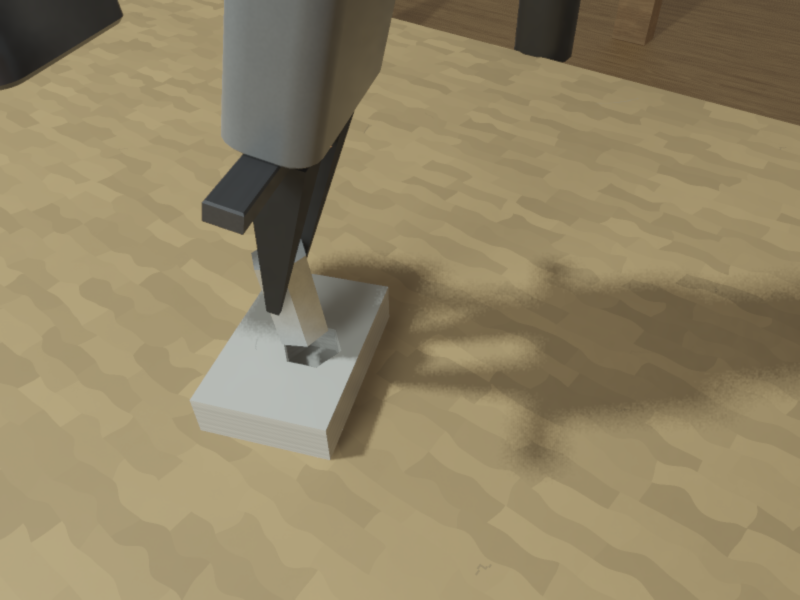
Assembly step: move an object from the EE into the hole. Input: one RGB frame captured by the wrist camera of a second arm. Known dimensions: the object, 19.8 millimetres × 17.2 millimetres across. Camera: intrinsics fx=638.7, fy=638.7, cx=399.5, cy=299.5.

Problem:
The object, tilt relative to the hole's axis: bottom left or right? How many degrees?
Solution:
Right, 7°
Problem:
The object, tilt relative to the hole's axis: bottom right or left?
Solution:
Right
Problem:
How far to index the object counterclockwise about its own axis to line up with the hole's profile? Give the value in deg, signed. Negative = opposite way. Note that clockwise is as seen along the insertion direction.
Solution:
-2
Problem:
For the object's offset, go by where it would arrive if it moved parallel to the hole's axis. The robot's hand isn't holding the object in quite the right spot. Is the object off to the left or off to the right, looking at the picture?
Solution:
It's off to the left.
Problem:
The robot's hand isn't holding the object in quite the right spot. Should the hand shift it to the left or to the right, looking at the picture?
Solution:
It should shift it to the right.
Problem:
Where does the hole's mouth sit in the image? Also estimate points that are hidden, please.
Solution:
[311, 345]
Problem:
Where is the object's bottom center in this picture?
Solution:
[303, 328]
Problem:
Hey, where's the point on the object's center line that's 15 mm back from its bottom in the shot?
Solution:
[292, 297]
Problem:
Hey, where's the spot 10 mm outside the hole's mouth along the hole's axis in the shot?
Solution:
[308, 326]
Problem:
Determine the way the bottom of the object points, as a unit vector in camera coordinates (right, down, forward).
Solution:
[0.14, 0.75, 0.65]
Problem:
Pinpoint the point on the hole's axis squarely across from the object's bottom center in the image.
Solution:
[309, 330]
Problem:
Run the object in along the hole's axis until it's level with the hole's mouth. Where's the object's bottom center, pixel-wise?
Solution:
[305, 343]
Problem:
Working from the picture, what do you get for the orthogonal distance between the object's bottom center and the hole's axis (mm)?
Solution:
2.6 mm
